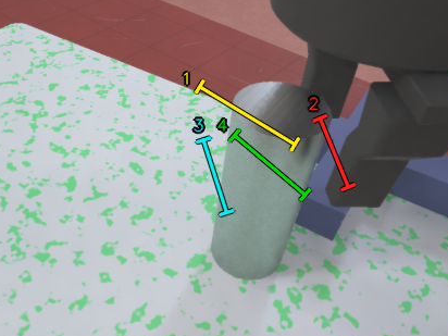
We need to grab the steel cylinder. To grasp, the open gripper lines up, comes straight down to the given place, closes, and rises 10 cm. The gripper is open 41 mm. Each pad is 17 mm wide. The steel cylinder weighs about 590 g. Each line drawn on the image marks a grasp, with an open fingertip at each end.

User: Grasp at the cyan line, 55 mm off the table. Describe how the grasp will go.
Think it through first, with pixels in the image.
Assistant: Open fingertips: [203, 140] and [226, 212]
Way in: clear.
The fingers overlap it by 27 mm from their tips.
They only catch its edge, so the first finger pushes it aside.
Answer: A finger catches its edge, and pushes it aside.
